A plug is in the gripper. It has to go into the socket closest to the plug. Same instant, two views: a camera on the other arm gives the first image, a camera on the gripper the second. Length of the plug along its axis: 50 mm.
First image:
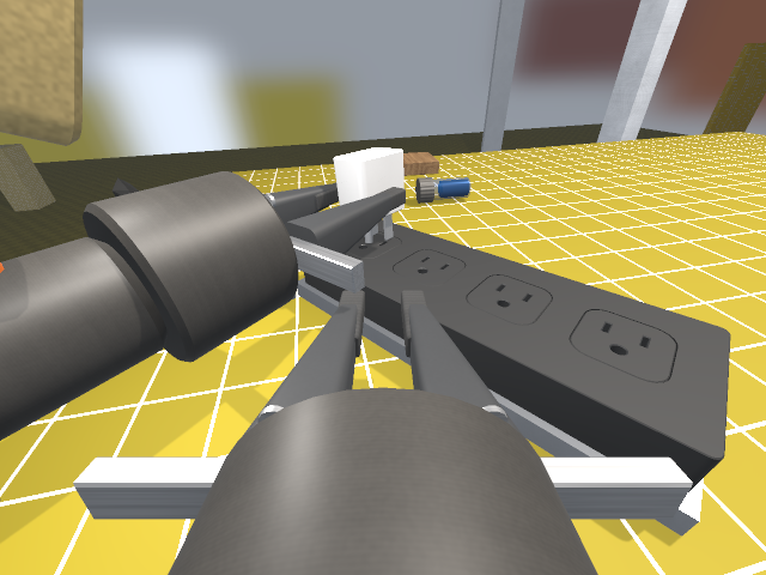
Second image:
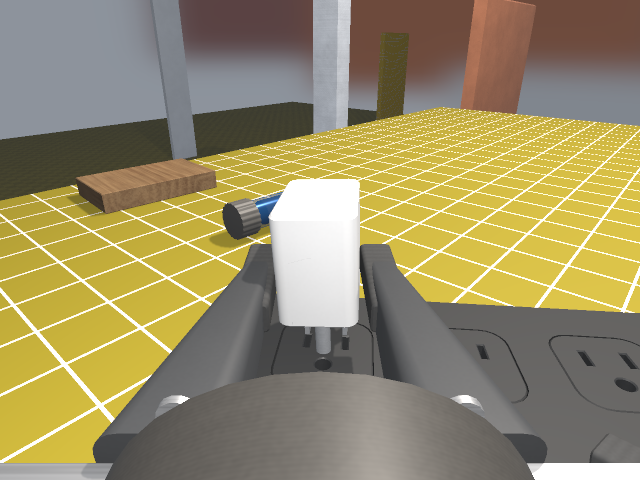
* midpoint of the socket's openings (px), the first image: (369, 243)
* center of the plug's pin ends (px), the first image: (375, 239)
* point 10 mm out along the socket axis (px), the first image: (369, 228)
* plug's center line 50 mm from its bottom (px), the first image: (368, 153)
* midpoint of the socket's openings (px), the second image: (324, 351)
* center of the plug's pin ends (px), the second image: (325, 339)
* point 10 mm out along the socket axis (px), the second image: (324, 325)
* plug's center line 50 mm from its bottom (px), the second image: (318, 196)
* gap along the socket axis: 0 mm
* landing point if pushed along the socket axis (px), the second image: (325, 340)
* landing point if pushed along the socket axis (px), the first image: (375, 240)

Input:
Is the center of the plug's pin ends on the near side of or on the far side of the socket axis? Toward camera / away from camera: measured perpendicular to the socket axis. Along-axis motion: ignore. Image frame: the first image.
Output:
far side

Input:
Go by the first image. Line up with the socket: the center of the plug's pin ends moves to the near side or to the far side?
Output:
near side

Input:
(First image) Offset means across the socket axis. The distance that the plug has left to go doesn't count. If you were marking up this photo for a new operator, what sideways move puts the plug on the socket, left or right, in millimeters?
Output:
Left, 4 mm

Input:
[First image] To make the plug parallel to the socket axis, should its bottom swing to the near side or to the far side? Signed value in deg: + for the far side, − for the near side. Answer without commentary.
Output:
2

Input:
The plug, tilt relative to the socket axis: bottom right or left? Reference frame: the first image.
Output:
right

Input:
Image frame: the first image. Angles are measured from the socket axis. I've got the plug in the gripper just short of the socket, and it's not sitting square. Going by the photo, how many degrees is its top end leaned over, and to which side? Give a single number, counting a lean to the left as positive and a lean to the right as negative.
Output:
2°
